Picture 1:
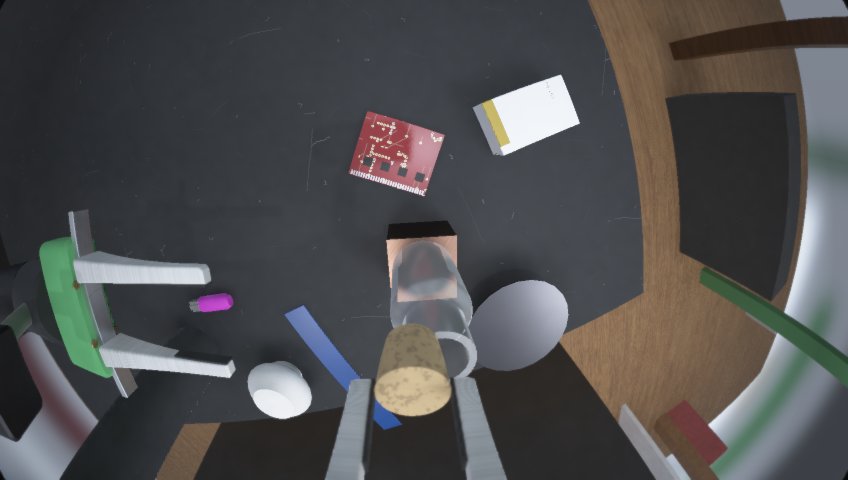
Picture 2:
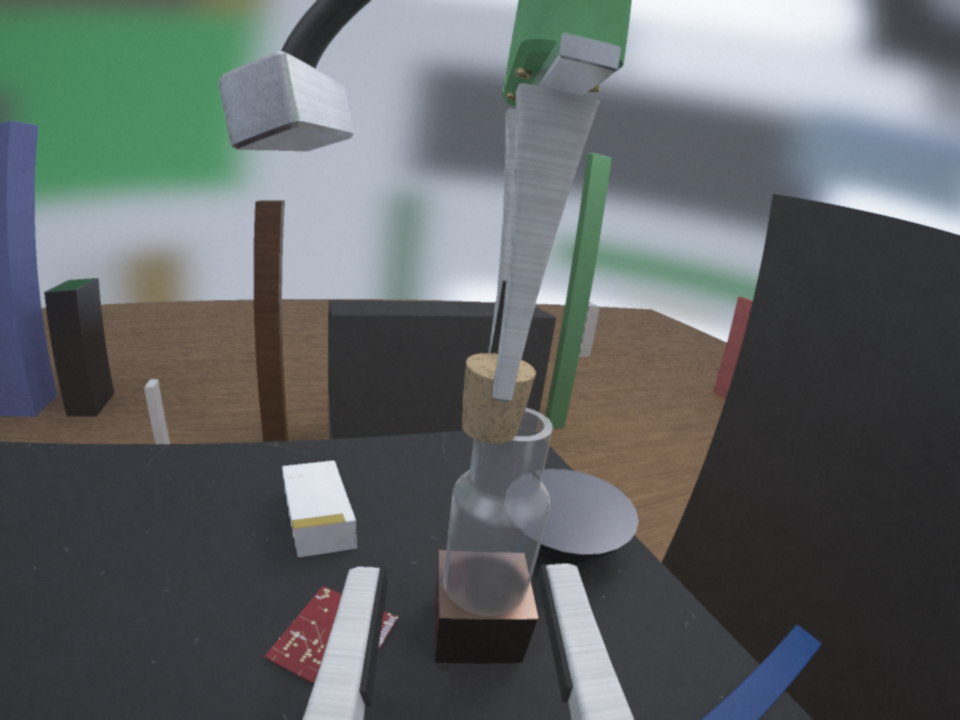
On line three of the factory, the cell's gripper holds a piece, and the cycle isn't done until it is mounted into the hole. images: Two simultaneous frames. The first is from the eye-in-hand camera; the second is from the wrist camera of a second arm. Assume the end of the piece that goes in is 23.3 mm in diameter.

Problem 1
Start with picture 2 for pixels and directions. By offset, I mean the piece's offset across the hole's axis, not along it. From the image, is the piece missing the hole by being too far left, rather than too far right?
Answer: Yes
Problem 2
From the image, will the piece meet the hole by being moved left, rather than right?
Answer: No
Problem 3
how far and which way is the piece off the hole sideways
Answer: 9.4 mm left
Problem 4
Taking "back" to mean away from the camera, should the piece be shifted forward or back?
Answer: back
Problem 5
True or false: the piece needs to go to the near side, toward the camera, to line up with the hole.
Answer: False
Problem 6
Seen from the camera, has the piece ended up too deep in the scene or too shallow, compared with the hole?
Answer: Too shallow
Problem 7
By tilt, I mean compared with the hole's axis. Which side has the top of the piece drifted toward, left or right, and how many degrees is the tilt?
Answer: Right, 2.3°
